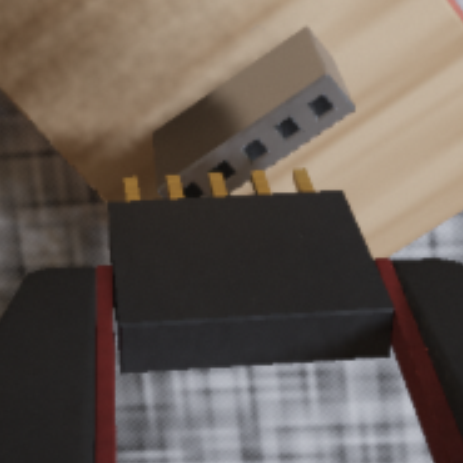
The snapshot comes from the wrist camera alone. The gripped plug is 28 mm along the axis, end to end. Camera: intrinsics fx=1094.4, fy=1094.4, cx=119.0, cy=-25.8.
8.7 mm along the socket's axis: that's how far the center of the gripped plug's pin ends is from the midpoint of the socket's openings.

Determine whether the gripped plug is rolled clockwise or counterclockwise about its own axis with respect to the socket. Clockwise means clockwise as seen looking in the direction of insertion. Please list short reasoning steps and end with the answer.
Across its leading end, its midline runs from [124, 182] to [305, 173]
Matched to the socket, that would run from [143, 227] to [289, 126]
So it's rolled about 37° clockwise
So: Clockwise
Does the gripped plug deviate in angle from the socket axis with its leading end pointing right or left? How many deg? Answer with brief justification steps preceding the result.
Leading end at [215, 178]
20 mm back along its center line: [242, 286]
If it were straight, that would be at [233, 282]
The difference has a component of 8.0 px right
At about 9.74 px/mm, that's 8.0 / 9.74 = 0.8 mm
Its tail end leans asin(0.8 / 20) = 2° that way, so its leading end points left
So: 2 degrees left
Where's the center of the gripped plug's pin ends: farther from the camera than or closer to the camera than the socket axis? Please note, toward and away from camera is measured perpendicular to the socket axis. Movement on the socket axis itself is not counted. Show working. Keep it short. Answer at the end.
Leading end at [215, 178], socket at [255, 151]
Gap along the axis ≈ 8.7 mm
Pushed straight in, it lands at [208, 141]
Its miss has a component of 18.9 px closer to the camera
Scale that way ≈ 6.85 px/mm
Offset = 18.9 / 6.85 = 2.8 mm
So: Closer
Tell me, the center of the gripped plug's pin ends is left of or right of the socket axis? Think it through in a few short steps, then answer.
Leading end at [215, 178], socket at [255, 151]
Gap along the axis ≈ 8.7 mm
Pushed straight in, it lands at [208, 141]
Its miss has a component of 43.8 px left
Scale that way ≈ 7.87 px/mm
Offset = 43.8 / 7.87 = 5.6 mm
So: Left
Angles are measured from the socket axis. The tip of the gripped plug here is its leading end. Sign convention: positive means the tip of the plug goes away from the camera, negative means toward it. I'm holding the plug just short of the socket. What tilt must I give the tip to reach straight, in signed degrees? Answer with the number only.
2
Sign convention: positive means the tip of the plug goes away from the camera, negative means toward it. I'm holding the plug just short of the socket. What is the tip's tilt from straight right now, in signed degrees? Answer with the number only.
-2
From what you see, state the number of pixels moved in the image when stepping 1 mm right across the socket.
7.9
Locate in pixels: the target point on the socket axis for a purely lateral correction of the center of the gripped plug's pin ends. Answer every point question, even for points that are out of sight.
[264, 188]
